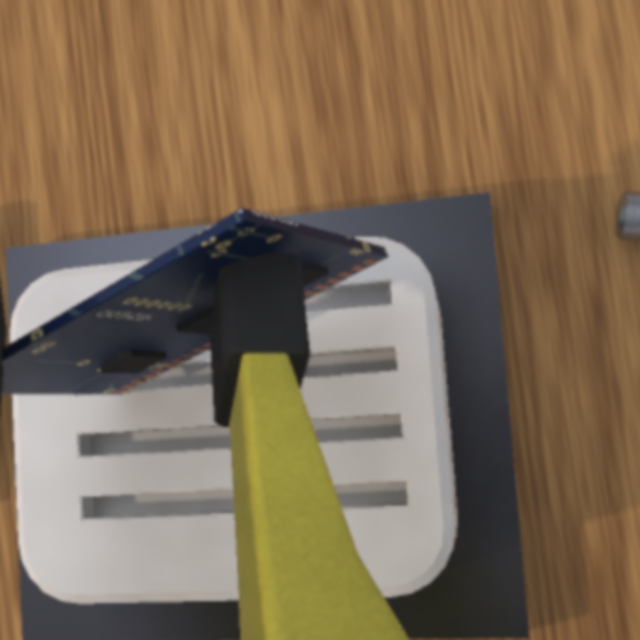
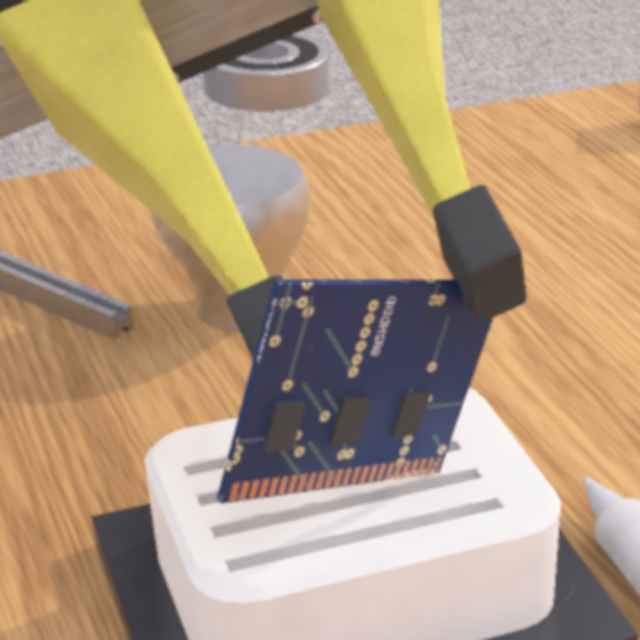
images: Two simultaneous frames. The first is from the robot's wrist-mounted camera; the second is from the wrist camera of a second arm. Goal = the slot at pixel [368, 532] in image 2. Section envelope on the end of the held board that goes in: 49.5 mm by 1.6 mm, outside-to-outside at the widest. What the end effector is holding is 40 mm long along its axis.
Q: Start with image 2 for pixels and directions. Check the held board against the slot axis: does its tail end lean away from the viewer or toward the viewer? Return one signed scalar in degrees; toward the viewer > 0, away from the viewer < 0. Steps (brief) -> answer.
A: If it were straight, the held board would be seen about 54° from end-on
It's seen about 62° from end-on
Its tail end leans 62 - 54 = 8° away from the viewer, so its leading end points toward the viewer
So: -8

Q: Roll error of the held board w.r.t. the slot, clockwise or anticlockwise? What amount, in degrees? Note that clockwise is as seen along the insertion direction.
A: 18 deg anticlockwise

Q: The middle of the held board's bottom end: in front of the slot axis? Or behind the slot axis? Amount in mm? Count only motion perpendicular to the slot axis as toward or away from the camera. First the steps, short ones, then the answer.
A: Image 2: leading end at (335, 486), slot at (368, 532)
Image 1: leading end at (243, 326), slot at (225, 307)
Let g be the gap along the axis, d the offset away from image 2's camera, and s the offset to the right in image 2
s ≈ -5.4 mm
In image 2 it looks 8.3 mm out along the axis: 0.79 g + 0.62 d + 0.01 s = 8.3
In image 1 it looks 1.1 mm across the axis (down is positive): 0.96 d + 0.29 s = 1.1
Solving: g = 8.4 mm, d = 2.8 mm
So: 2.8 mm behind

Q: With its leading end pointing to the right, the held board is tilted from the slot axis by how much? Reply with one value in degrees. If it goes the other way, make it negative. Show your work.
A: Leading end at (335, 486)
30 mm back along its center line: (382, 334)
If it were straight, that would be at (328, 338)
The difference has a component of 54.1 px to the right
At about 6.08 px/mm, that's 54.1 / 6.08 = 8.9 mm
Its tail end leans asin(8.9 / 30) = 17° that way, so its leading end points to the left
So: -17

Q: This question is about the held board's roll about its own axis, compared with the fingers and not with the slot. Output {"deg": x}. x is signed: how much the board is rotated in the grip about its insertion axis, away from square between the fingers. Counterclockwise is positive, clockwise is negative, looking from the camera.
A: {"deg": 23}

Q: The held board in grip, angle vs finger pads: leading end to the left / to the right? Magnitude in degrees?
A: 37 deg left
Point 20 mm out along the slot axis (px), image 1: (195, 290)
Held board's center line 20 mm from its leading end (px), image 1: (169, 318)
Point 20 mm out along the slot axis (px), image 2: (365, 439)
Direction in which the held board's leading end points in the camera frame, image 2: [-0.32, 0.84, 0.45]
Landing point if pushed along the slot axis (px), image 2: (337, 523)
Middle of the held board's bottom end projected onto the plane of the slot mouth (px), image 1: (254, 332)

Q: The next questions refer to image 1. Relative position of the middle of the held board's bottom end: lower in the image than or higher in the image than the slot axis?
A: Lower

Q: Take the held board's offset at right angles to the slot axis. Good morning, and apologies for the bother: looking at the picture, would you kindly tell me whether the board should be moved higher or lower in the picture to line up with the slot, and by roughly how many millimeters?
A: Higher, by 4.0 mm

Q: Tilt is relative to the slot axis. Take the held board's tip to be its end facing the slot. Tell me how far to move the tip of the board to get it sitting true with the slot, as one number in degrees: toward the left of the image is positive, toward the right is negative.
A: 18°

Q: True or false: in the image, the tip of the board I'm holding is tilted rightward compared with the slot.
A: True
